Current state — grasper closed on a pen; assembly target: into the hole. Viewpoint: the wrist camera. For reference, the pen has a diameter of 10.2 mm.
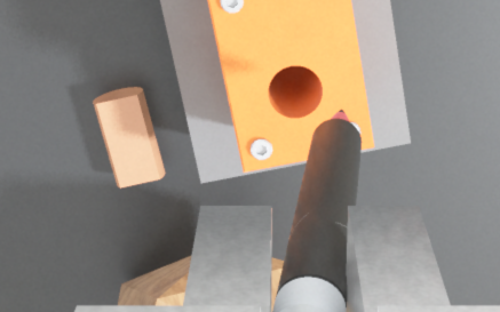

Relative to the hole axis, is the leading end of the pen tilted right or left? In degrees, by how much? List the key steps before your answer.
Leading end at (341, 111)
50 mm back along its center line: (326, 204)
If it were straight, that would be at (375, 192)
The difference has a component of 50.4 px left
At about 5.79 px/mm, that's 50.4 / 5.79 = 8.7 mm
Its tail end leans asin(8.7 / 50) = 10° that way, so its leading end points right
Answer: right, 10°
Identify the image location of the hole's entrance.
(295, 92)
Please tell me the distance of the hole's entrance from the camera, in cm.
24.0 cm
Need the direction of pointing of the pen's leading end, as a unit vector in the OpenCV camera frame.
[0.11, -0.38, 0.92]
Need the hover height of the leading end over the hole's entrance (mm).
21.5 mm
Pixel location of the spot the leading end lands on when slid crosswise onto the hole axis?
(302, 117)
